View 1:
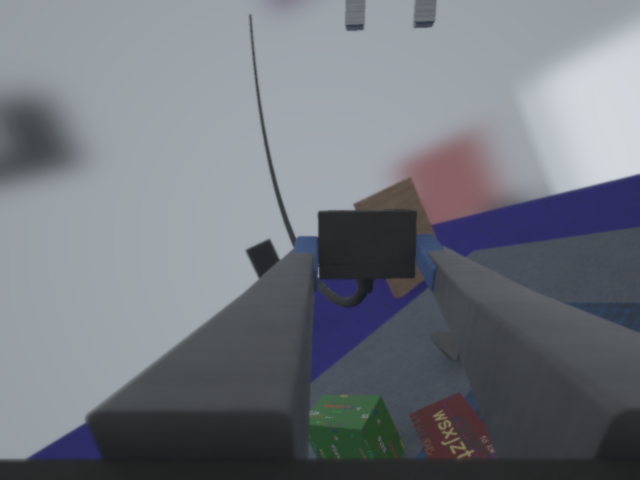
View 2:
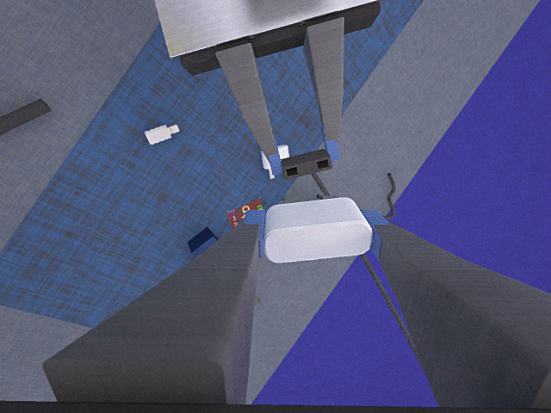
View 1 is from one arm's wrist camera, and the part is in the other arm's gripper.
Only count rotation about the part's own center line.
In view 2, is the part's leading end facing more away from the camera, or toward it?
away
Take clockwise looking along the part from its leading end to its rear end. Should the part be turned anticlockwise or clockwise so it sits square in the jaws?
anticlockwise
